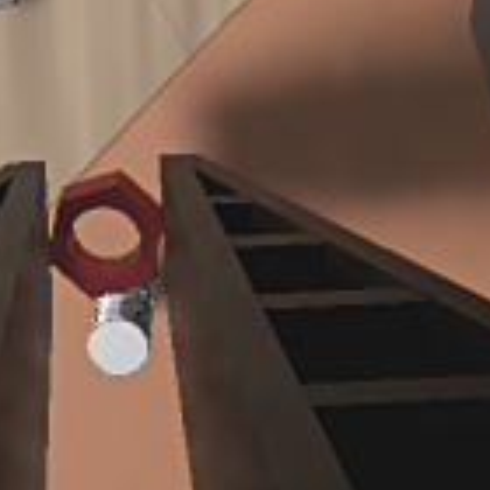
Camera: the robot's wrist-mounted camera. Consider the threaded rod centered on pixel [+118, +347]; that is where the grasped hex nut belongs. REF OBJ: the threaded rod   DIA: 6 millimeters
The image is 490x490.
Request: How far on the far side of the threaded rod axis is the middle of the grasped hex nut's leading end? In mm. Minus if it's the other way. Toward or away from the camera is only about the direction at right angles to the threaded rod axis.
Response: -12.2
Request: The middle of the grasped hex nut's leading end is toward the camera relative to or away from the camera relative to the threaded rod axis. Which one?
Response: Toward
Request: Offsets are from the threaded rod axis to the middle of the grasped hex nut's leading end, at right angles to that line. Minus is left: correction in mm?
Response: 3.3 mm
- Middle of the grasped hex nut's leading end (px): [108, 224]
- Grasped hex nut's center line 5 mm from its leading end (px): [104, 242]
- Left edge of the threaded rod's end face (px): [88, 340]
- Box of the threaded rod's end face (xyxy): [88, 318, 148, 376]
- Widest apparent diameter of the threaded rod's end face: 61 px
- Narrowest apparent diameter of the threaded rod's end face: 57 px
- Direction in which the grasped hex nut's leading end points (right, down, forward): [0.09, -0.20, 0.98]
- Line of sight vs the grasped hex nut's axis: 19°
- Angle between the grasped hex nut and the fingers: 7°
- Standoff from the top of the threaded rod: 1.5 mm
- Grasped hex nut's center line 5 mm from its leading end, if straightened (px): [104, 242]
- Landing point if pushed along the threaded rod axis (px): [109, 219]
